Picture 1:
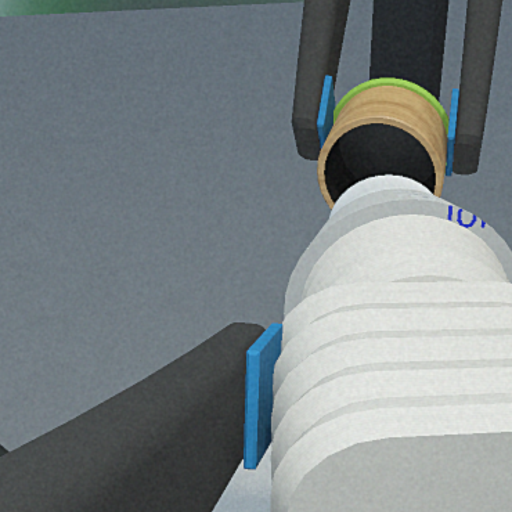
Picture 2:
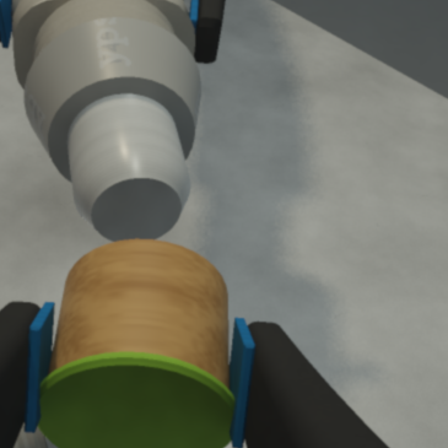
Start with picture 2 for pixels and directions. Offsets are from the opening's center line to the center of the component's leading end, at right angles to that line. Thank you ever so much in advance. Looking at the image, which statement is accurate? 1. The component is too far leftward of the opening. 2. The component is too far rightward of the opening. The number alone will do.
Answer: 1

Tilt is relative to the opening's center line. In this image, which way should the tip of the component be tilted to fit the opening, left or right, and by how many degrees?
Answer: Left, 12.0 degrees

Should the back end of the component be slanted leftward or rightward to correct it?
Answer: It should be slanted rightward.
